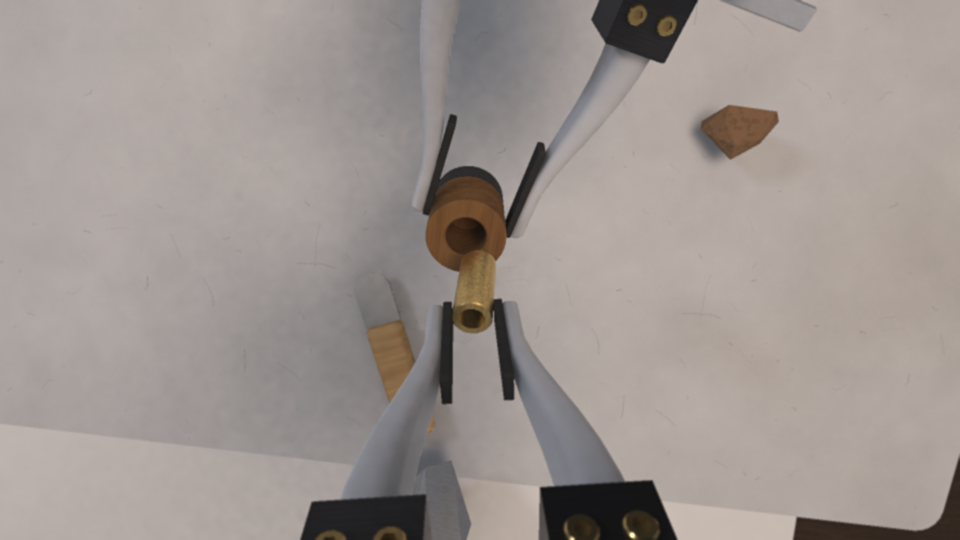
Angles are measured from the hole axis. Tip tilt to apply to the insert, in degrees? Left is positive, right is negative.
+3°

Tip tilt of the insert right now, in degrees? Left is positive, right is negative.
-3°

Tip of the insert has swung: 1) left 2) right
2

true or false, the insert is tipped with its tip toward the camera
true

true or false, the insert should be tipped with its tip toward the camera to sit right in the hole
false

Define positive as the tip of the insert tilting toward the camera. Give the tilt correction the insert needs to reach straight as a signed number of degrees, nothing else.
-5

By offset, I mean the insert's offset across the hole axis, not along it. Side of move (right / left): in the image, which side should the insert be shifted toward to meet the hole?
Left

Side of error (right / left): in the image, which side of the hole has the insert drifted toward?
Right

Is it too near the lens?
No

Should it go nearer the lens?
Yes
